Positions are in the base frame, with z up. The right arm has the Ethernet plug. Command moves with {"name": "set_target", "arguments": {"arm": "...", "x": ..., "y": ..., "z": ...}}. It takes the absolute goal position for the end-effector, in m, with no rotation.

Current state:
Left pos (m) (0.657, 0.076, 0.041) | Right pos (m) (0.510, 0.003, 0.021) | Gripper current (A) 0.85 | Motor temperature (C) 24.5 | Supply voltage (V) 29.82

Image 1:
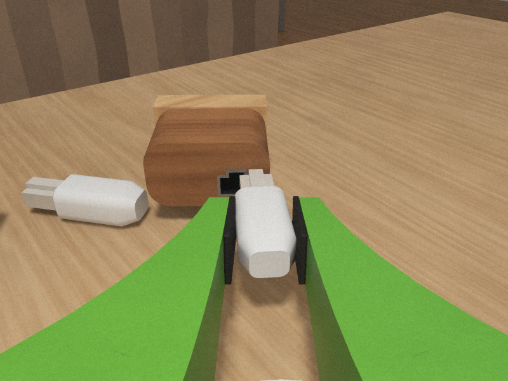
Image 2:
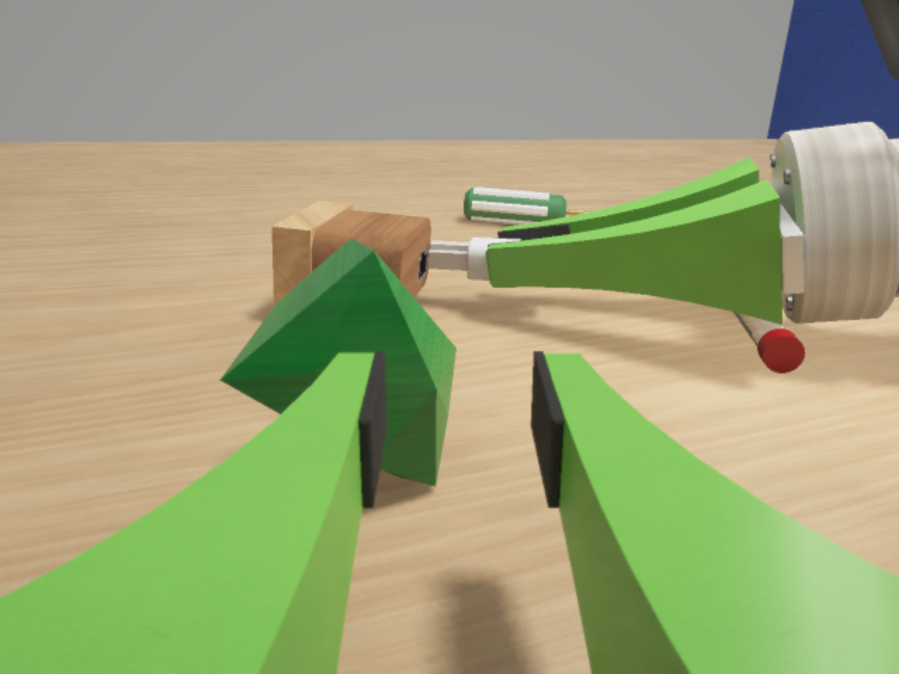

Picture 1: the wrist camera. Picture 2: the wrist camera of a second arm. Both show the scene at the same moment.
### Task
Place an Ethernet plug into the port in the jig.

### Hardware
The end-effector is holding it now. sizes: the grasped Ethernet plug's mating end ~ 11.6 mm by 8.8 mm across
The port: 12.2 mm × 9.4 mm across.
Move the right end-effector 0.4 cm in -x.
{"name": "set_target", "arguments": {"arm": "right", "x": 0.506, "y": 0.003, "z": 0.021}}
